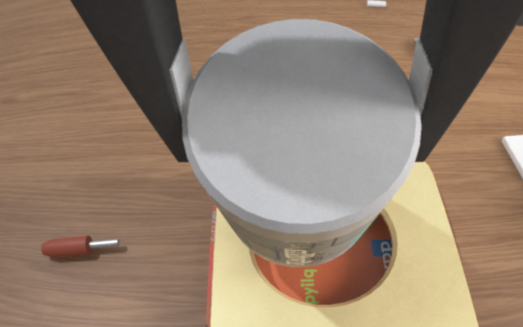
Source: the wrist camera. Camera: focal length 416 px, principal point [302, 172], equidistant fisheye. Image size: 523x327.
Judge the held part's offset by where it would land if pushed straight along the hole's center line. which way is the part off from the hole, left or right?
left
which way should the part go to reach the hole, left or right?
right
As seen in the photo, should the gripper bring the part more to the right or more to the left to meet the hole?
It should bring it more to the right.
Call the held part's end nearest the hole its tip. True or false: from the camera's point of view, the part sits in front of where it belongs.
False
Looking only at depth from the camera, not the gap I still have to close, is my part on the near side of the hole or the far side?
It's on the far side.
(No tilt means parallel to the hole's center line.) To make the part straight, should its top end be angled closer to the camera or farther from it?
It should be angled farther from the camera.
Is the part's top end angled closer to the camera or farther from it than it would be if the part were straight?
It's angled closer to the camera.
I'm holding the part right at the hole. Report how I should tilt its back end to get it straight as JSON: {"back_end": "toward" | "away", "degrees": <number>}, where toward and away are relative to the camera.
{"back_end": "away", "degrees": 21.3}
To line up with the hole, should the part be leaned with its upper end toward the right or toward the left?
Its upper end should be leaned toward the left.
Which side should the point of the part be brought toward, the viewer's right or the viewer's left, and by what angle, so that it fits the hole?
The viewer's right, 1.9°
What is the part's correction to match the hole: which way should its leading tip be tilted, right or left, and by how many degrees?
Right, 1.9 degrees
